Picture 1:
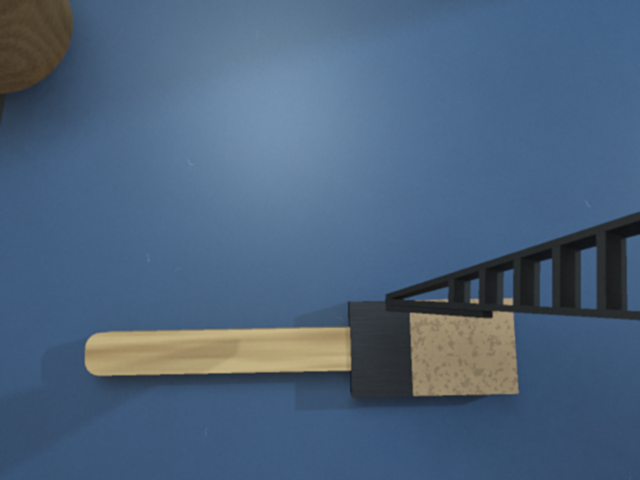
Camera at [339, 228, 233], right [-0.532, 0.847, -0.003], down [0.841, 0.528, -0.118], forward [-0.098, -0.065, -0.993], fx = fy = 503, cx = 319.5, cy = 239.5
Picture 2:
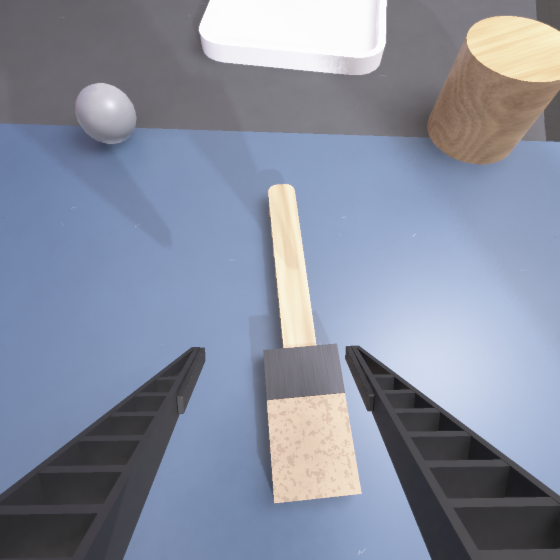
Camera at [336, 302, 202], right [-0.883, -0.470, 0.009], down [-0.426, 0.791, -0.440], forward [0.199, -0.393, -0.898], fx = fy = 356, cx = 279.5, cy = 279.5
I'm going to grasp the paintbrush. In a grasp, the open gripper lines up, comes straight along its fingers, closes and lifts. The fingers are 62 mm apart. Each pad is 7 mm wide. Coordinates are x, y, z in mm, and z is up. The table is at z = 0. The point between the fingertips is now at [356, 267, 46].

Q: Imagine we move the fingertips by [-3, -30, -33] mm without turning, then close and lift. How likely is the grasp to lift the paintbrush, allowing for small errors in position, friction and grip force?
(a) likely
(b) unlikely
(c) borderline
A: c
